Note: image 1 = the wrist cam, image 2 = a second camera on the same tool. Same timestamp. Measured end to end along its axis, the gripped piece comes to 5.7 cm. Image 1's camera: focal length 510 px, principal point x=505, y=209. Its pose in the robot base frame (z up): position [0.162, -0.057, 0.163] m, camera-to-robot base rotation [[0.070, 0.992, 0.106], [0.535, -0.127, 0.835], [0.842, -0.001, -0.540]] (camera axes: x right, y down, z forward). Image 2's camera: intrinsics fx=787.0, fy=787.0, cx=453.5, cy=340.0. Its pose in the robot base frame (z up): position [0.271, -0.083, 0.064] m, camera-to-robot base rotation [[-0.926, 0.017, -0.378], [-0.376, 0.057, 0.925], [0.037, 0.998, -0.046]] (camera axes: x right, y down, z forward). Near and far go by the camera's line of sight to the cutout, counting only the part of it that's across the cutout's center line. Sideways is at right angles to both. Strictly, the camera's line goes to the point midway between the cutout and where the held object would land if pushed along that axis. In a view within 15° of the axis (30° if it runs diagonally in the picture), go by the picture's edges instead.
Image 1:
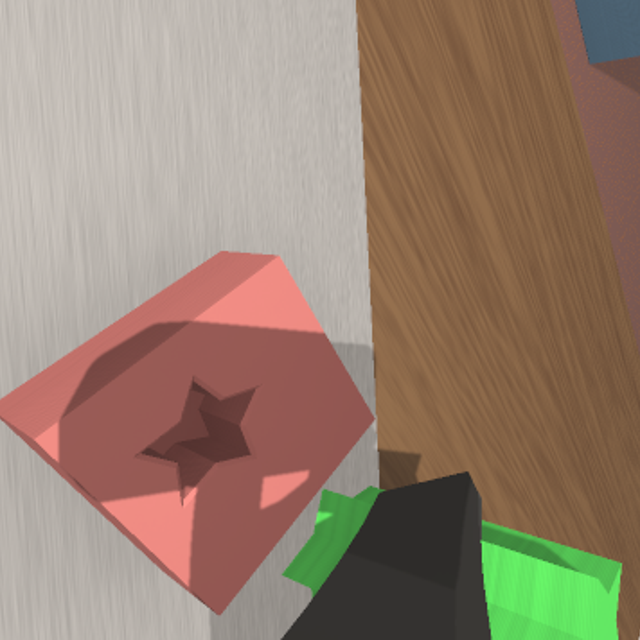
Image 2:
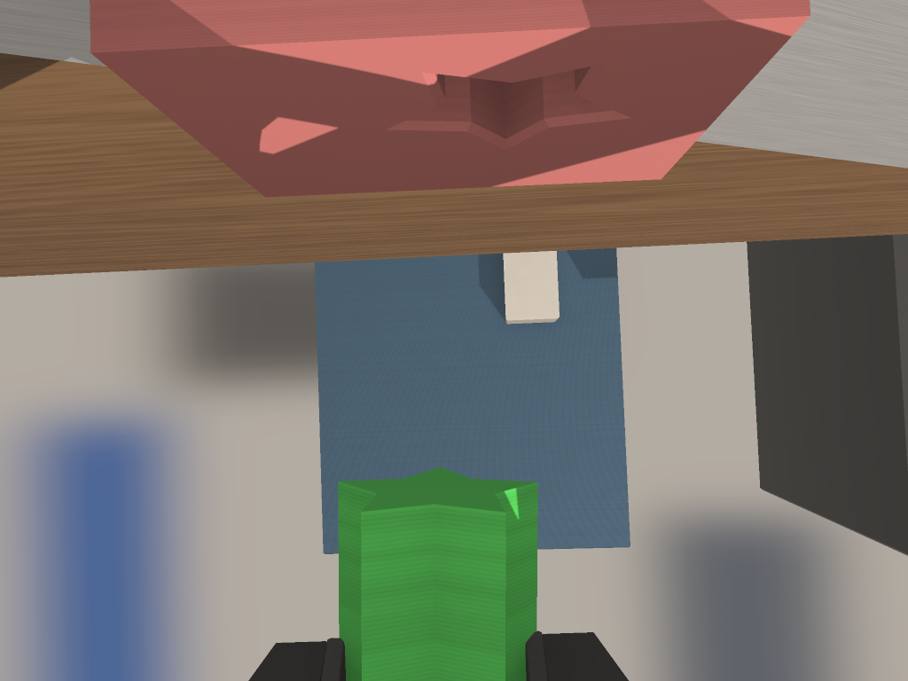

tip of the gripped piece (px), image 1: x=333, y=542
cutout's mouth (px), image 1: x=209, y=435
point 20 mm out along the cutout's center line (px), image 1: x=255, y=455
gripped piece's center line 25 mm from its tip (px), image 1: x=433, y=581
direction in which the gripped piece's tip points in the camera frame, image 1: [-0.89, 0.01, 0.46]
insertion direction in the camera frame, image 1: [-0.84, 0.00, 0.54]
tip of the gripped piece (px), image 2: x=436, y=489
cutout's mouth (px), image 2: x=509, y=110
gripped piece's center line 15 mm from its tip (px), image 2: x=436, y=616
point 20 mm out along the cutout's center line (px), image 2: x=516, y=269
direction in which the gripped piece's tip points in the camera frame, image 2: [0.00, -1.00, -0.04]
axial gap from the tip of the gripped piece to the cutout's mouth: 45.8 mm
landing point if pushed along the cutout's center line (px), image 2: x=422, y=100
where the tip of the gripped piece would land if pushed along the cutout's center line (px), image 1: x=214, y=479
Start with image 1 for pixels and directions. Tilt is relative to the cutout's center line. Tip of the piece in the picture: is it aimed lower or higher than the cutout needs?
lower
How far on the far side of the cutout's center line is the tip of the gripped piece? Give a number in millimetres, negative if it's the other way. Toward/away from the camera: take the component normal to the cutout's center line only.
8.7
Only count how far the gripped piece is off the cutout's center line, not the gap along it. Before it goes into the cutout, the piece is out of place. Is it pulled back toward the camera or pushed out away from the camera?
Pushed out
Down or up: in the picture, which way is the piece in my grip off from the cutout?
down
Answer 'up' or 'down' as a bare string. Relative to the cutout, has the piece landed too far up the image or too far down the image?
down
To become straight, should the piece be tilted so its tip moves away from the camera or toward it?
It should be tilted so its tip moves away from the camera.
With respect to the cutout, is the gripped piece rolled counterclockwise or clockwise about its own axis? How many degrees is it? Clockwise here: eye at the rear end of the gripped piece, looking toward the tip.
1.3 degrees clockwise
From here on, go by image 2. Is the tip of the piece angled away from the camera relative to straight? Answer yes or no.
no
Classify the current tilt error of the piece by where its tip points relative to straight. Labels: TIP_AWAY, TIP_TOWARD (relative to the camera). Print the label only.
TIP_TOWARD
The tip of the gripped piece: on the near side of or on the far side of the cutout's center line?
near side
